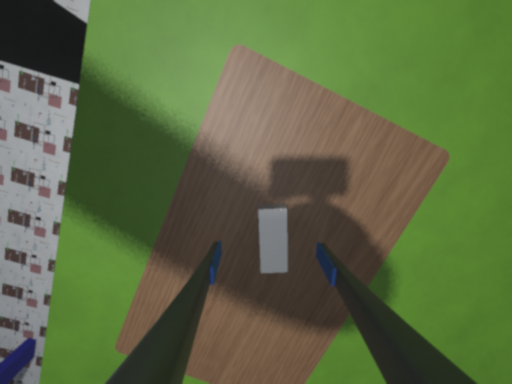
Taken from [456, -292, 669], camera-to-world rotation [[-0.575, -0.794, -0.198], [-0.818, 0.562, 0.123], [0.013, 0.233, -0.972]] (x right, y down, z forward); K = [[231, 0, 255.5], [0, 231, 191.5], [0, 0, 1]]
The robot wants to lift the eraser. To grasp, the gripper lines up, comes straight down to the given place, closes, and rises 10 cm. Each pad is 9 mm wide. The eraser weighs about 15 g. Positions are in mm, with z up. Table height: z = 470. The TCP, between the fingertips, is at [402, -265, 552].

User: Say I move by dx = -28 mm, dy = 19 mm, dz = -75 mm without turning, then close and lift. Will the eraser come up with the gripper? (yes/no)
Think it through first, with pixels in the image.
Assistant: Open fingertips: [234, 243] and [292, 244]
Their height above the table: 7 mm
Way in: clear.
The fingers overlap it by 6 mm from their tips.
Width at the pads: 24 mm
Once gripped, the pads press on it head-on.
Weight: about 15 g
Center of mass: [272, 238], 5 mm horizontally from the middle of where it's gripped
The pads can hold that.
Answer: yes

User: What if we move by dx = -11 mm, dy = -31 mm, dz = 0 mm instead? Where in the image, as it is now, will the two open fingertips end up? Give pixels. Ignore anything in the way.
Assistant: [280, 232] and [375, 233]

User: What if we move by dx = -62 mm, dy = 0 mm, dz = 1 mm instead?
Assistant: [284, 325] and [370, 326]

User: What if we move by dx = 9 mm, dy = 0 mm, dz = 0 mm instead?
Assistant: [211, 235] and [307, 236]

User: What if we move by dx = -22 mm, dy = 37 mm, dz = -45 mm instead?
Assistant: [208, 266] and [275, 267]
